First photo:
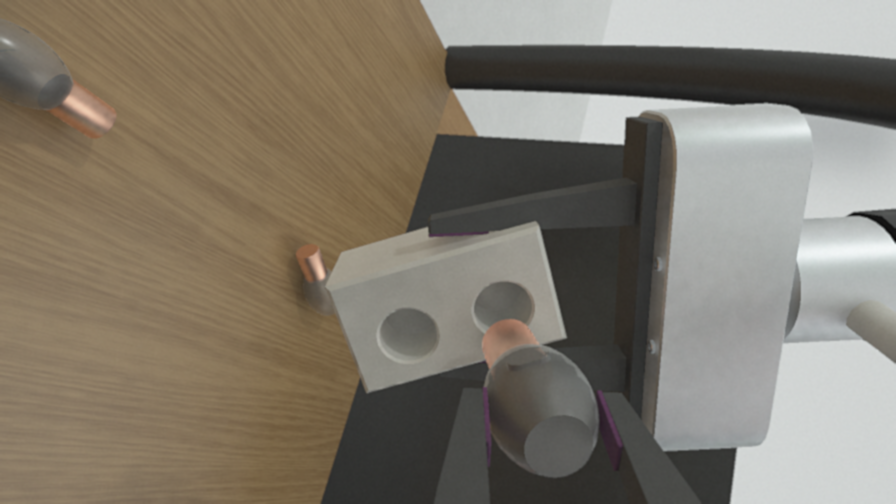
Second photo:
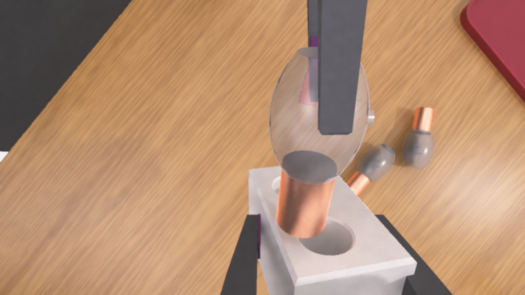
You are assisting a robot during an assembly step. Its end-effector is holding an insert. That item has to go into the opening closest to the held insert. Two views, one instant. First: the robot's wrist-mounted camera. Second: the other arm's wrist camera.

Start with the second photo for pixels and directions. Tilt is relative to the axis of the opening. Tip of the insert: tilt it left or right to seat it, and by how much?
Right by 4°
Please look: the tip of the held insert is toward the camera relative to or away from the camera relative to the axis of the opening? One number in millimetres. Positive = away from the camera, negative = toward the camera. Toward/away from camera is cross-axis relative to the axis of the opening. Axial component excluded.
-3
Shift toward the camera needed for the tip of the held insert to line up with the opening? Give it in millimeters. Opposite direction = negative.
-3
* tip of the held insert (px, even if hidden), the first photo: (507, 342)
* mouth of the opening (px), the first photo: (503, 309)
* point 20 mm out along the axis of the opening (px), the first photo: (510, 333)
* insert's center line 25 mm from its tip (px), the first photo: (522, 373)
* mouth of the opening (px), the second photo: (325, 233)
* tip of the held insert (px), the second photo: (300, 221)
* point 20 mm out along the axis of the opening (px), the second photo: (329, 193)
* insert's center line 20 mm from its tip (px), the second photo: (306, 180)
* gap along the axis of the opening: 7 mm
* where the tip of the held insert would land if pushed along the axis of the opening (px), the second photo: (299, 234)
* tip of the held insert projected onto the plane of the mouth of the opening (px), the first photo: (504, 334)
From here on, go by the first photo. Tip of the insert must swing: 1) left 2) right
2
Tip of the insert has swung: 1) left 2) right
1
